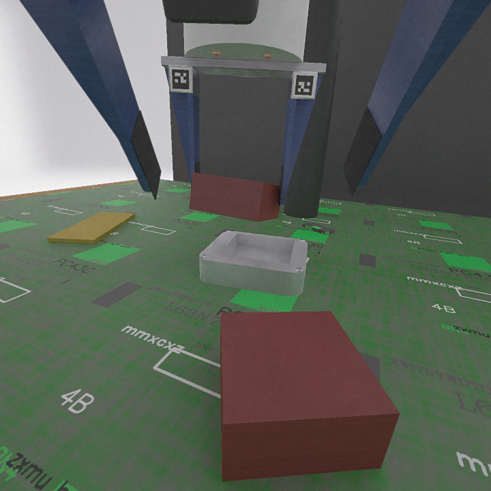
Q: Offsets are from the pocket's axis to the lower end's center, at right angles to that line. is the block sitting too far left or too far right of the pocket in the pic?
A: too far left

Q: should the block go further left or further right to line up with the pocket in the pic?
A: further right

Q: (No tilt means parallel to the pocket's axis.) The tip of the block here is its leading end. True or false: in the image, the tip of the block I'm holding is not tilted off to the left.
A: False

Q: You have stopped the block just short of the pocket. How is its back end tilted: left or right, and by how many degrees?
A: Right, 5.4°

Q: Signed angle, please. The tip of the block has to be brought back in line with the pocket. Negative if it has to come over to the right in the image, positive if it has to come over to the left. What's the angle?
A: -5.4°

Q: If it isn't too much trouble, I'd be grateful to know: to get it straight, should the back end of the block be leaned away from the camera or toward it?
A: Toward

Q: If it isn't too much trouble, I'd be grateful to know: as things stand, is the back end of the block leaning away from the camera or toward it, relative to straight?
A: Away
